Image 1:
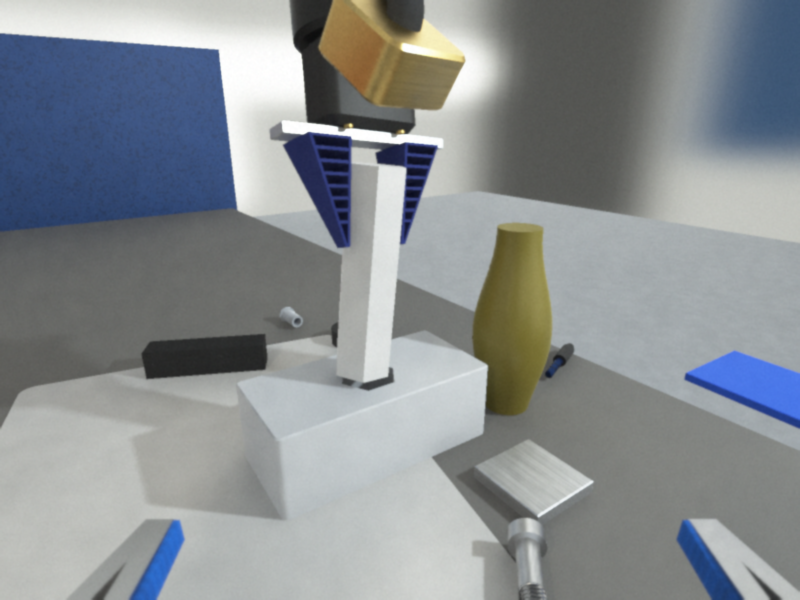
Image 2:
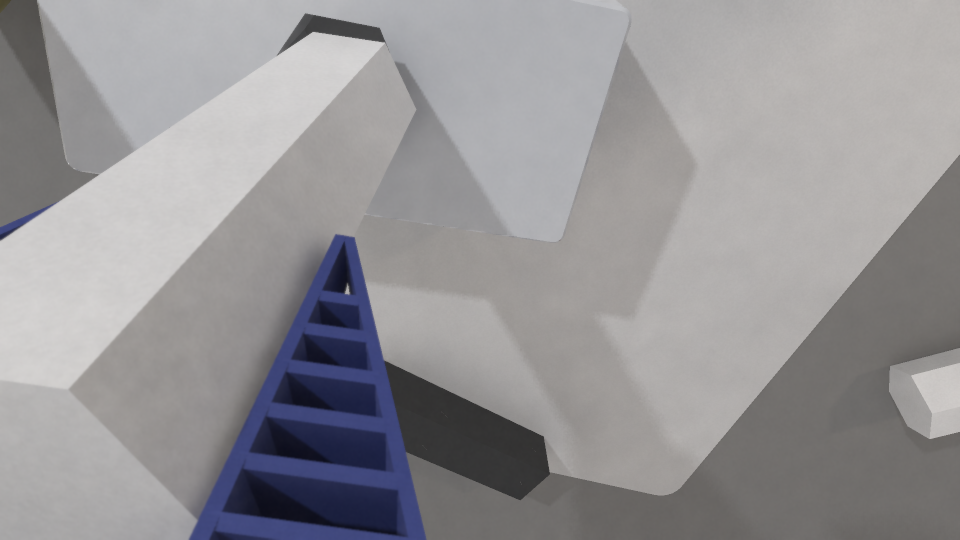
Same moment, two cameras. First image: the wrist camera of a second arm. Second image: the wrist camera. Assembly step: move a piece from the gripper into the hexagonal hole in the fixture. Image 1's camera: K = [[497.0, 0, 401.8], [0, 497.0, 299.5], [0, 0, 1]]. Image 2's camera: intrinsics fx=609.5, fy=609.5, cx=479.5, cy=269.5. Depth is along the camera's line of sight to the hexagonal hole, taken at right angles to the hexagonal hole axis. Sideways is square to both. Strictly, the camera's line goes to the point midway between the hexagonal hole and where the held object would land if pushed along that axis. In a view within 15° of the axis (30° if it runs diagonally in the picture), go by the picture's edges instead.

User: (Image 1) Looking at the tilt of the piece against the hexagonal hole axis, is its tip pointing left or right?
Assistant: Left
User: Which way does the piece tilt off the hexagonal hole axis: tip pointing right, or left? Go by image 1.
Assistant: Left
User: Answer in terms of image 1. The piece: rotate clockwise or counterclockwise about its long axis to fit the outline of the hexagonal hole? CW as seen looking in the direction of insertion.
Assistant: Clockwise
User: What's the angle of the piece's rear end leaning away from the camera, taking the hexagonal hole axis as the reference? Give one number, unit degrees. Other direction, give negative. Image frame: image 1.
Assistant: 3
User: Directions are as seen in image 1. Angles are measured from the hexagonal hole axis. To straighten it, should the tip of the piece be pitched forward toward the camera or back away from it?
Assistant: The tip should be pitched back away from the camera.
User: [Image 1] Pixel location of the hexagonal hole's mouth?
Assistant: (368, 375)
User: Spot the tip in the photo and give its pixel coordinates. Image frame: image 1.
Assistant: (361, 369)
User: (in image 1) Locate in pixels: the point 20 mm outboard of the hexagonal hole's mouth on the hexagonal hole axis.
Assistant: (367, 346)
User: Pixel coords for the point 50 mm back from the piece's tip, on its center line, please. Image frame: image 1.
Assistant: (367, 291)
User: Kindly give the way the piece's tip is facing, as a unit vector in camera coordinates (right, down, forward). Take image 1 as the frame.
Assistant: [-0.09, 0.95, 0.29]
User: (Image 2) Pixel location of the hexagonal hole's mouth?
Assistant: (338, 83)
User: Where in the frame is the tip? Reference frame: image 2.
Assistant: (348, 99)
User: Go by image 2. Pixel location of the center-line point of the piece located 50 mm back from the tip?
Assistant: (283, 176)
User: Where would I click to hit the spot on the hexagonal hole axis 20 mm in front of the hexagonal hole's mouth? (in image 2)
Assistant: (325, 108)
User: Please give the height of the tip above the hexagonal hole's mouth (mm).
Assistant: 4.2 mm
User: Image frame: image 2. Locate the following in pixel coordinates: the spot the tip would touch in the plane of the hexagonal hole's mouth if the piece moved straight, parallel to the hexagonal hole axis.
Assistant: (350, 94)
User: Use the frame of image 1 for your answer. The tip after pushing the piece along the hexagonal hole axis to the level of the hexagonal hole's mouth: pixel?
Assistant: (361, 375)
